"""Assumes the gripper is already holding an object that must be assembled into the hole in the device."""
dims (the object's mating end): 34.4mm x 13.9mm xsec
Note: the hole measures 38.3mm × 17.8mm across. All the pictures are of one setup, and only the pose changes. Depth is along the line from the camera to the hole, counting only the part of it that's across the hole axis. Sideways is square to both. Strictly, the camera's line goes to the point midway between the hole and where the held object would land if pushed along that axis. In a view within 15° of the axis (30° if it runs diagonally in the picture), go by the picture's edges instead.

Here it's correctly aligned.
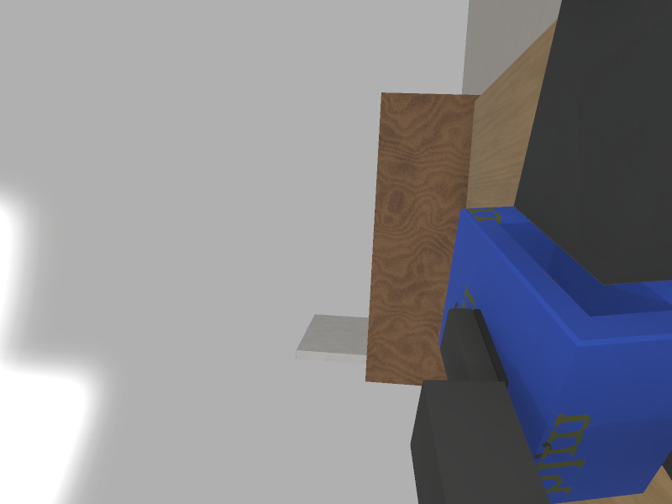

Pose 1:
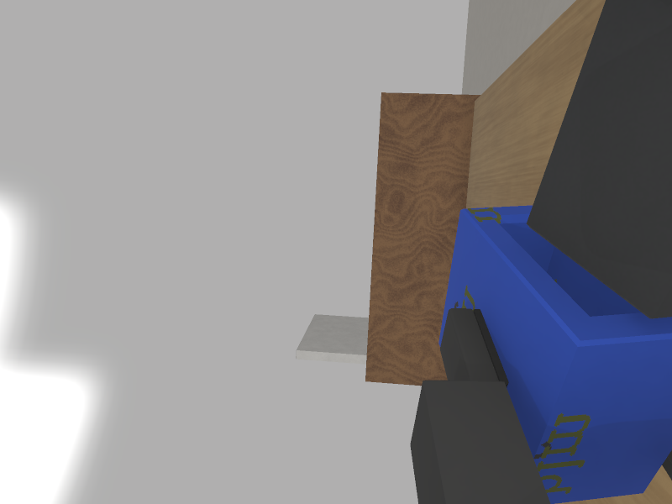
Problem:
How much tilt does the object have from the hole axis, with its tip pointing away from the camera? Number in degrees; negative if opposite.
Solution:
-3

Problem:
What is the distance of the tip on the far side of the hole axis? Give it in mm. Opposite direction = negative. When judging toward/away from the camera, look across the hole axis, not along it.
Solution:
-6.0
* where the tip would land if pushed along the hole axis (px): [601, 274]
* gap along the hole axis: 2.4 mm

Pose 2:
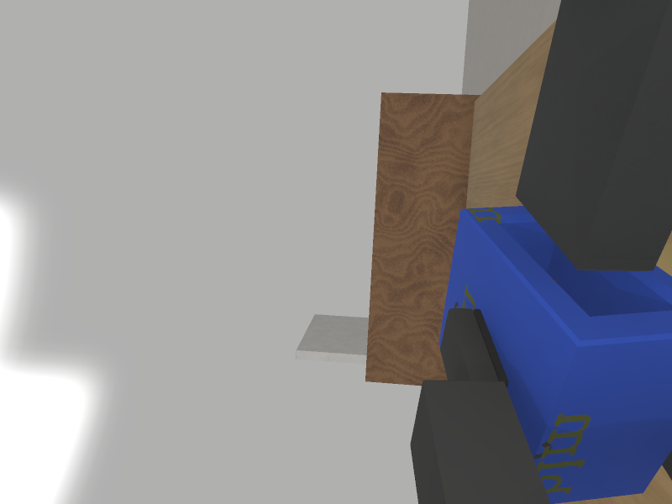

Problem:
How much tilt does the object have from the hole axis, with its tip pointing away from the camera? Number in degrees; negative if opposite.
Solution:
0

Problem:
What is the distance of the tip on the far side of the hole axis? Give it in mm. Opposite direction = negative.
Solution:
1.2
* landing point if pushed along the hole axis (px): [566, 248]
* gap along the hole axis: 4.8 mm
